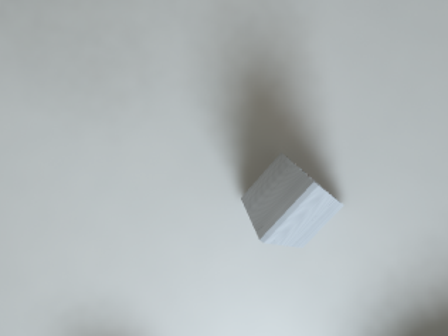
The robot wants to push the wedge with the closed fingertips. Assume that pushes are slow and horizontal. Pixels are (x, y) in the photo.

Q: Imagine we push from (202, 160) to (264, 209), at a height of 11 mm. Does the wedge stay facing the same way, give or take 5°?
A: No.
